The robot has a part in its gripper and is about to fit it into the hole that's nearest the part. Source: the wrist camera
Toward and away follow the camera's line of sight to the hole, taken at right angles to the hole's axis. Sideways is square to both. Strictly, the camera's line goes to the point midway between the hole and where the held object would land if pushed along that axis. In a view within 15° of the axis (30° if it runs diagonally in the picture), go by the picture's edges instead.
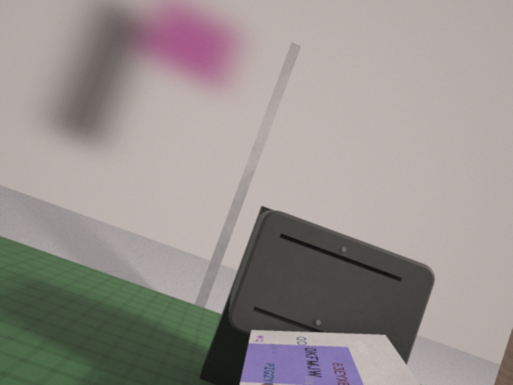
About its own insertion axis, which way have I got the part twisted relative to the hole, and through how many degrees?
Counterclockwise, through 19 degrees.
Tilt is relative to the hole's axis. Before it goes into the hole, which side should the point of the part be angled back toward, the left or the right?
It should be angled back toward the left.
